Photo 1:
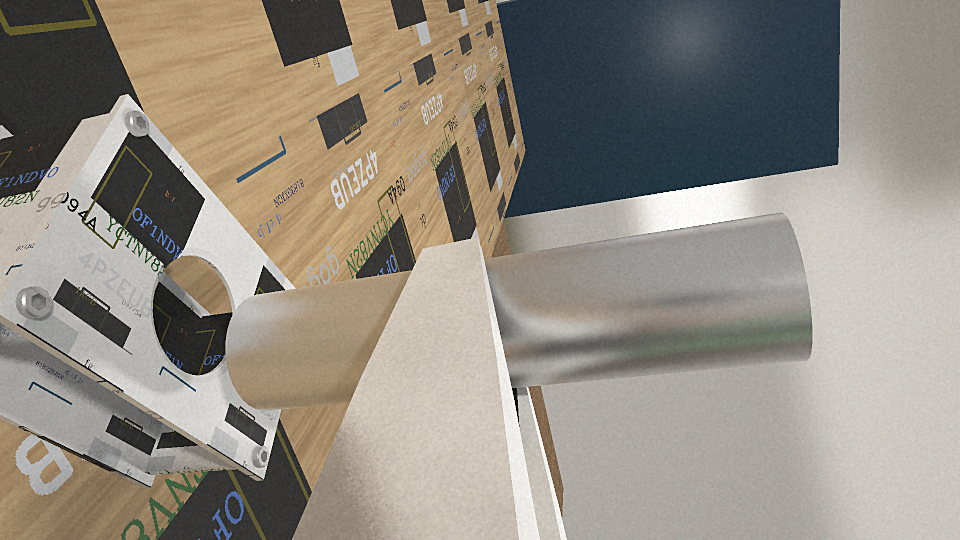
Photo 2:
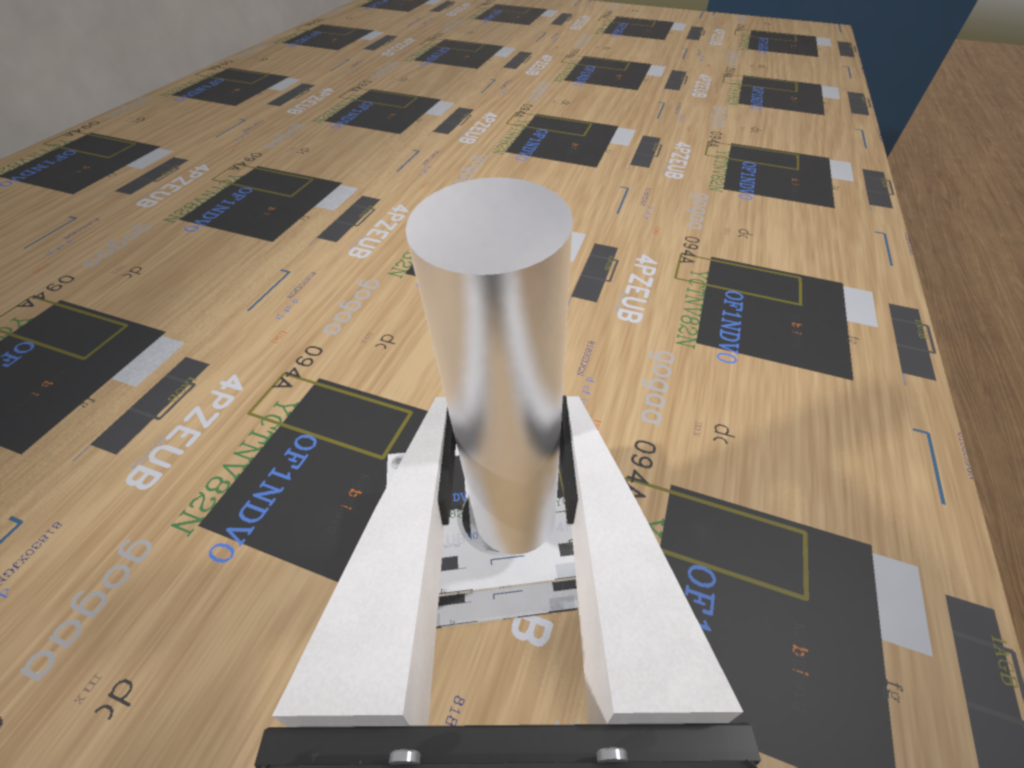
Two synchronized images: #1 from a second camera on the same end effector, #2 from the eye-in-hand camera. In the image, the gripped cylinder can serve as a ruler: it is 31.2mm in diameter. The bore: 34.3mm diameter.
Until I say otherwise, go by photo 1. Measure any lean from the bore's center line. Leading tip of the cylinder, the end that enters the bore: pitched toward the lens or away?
Away
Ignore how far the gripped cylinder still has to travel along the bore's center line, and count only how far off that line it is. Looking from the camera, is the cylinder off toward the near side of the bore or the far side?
Near side
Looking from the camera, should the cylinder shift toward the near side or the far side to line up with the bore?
Far side
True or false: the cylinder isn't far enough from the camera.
True
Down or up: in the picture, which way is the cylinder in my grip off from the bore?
down
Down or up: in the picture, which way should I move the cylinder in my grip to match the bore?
up
